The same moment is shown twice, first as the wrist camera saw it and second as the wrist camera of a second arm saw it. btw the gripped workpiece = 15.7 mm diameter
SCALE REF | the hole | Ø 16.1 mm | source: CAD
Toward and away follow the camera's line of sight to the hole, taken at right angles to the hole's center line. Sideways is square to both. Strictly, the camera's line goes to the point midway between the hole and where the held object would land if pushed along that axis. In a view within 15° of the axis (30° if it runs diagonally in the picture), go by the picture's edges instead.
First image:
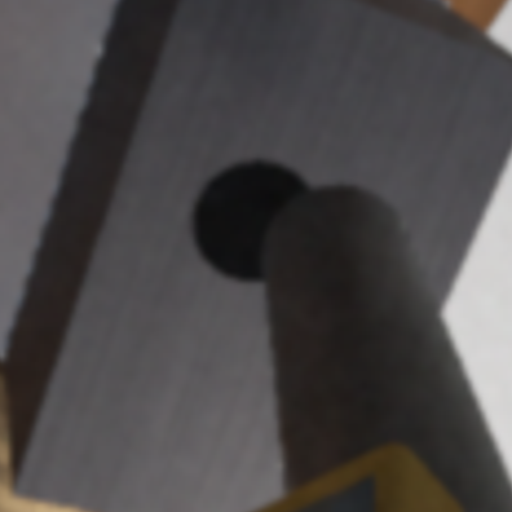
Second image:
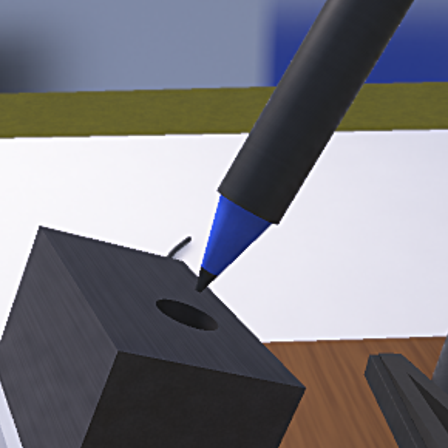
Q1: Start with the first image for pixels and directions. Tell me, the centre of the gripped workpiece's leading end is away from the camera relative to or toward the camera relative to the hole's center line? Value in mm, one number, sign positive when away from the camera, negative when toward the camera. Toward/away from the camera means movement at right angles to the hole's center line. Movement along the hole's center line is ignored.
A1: -1.7
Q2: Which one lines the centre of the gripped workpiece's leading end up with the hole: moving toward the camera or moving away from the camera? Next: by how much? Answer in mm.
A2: away, 1.7 mm
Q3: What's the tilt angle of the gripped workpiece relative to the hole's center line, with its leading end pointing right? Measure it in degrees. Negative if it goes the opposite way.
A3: 6
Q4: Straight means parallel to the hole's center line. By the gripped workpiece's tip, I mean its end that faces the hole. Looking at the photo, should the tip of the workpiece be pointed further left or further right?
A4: It should be pointed further left.
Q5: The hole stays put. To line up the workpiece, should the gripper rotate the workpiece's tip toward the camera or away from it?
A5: Rotate the tip 7° toward the camera.
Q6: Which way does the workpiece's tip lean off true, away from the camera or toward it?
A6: Away
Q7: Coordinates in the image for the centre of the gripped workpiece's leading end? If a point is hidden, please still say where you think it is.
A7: [323, 201]
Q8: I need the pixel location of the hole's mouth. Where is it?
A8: [257, 222]
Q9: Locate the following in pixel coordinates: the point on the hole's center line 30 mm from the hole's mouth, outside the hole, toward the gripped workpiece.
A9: [306, 318]
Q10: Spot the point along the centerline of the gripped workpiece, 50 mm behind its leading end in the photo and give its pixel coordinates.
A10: [363, 356]
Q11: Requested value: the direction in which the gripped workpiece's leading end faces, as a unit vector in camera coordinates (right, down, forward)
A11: [-0.15, -0.41, 0.90]
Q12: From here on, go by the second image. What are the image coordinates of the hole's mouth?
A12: [187, 314]
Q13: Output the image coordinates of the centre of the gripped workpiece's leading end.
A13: [197, 290]
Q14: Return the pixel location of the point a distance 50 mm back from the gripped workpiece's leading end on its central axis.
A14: [313, 94]
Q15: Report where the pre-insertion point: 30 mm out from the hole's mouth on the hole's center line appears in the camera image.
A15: [233, 200]
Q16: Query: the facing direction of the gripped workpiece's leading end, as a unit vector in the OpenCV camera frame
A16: [-0.47, 0.85, 0.23]
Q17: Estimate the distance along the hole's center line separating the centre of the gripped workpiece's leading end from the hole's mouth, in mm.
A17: 8.9 mm
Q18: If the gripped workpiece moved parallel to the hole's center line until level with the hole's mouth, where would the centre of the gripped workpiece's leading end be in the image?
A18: [183, 325]
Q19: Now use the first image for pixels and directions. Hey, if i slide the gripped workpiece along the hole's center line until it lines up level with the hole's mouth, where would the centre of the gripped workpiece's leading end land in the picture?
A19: [308, 177]
